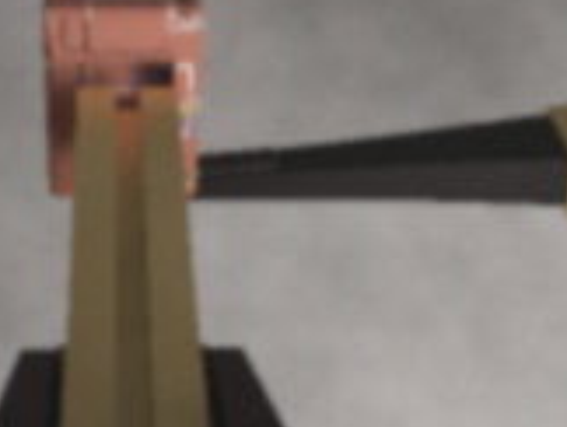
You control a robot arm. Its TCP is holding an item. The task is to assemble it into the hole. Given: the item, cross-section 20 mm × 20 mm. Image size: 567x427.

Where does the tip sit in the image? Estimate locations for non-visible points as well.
[127, 128]
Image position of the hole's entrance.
[126, 103]
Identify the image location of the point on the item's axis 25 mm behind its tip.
[128, 199]
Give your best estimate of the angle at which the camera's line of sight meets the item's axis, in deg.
32
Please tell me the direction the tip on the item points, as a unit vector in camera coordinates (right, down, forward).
[-0.01, -0.59, 0.81]
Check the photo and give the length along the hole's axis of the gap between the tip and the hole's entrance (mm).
10
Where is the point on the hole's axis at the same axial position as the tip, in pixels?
[127, 128]
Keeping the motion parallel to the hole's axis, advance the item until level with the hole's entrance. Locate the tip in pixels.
[126, 103]
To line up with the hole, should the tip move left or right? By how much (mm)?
0 mm
